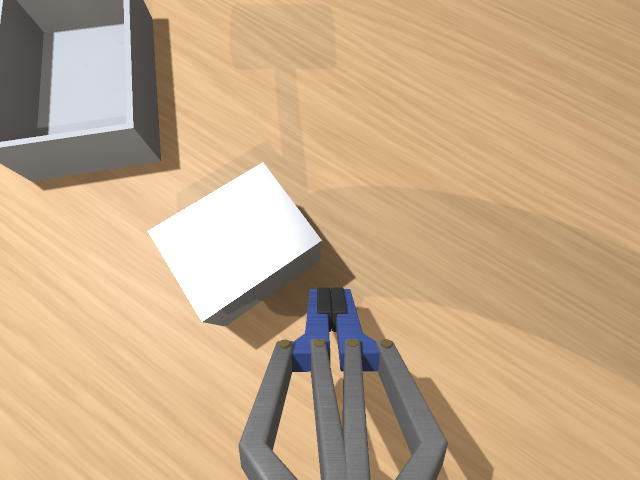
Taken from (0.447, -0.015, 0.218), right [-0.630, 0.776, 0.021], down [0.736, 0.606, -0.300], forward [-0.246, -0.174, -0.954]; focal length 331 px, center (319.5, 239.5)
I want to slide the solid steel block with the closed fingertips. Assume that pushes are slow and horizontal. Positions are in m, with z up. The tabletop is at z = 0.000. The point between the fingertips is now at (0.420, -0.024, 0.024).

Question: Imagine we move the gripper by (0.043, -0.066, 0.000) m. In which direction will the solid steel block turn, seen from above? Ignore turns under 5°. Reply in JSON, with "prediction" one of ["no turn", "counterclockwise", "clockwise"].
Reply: {"prediction": "clockwise"}

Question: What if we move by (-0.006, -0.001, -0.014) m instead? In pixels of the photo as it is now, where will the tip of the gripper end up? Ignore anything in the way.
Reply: (332, 291)

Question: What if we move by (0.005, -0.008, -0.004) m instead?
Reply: (314, 295)

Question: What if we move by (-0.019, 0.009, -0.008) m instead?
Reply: (360, 283)

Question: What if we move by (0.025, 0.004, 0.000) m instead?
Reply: (308, 336)

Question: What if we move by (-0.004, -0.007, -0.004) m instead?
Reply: (323, 285)

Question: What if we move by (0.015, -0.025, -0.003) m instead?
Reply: (281, 290)
